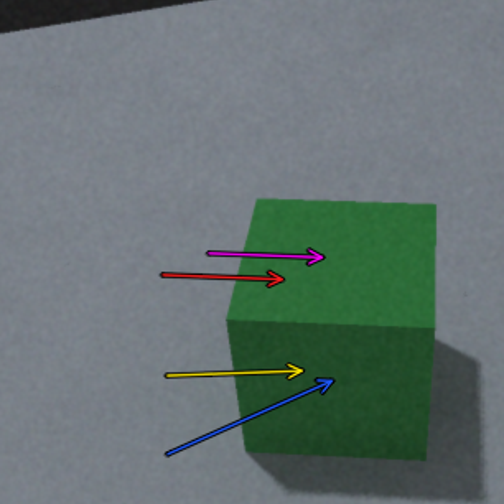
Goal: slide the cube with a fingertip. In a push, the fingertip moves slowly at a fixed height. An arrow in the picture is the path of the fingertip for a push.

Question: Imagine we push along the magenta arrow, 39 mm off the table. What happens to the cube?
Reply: It slides, and turns clockwise by about 35° (seen from above).
